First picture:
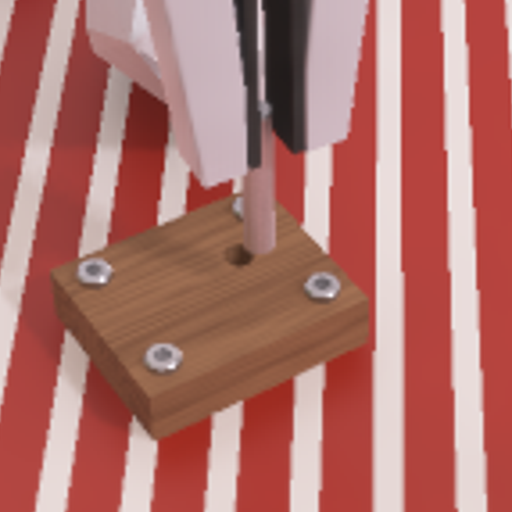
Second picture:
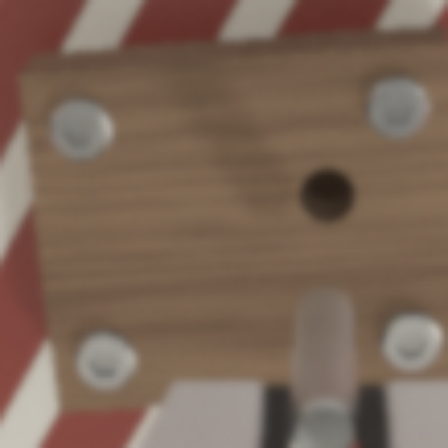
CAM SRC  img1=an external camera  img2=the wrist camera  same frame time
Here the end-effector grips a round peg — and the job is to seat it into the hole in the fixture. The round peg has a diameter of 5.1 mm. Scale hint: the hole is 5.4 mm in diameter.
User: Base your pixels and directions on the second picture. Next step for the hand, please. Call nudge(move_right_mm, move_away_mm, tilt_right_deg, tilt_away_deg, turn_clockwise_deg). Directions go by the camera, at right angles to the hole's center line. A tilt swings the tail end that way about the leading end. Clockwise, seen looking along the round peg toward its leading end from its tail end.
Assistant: nudge(0.3, -8.5, 0, 0, 0)
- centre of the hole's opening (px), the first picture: (239, 255)
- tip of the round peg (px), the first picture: (259, 245)
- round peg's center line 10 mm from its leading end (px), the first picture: (258, 198)
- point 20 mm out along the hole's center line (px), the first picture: (235, 163)
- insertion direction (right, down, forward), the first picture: [-0.02, 0.69, 0.72]
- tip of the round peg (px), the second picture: (324, 313)
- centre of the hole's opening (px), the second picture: (327, 195)
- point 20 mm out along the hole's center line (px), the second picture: (327, 259)
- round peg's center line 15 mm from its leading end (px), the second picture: (324, 372)
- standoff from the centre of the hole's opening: 9.4 mm
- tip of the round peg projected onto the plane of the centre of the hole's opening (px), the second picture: (324, 281)
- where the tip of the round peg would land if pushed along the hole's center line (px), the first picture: (260, 286)
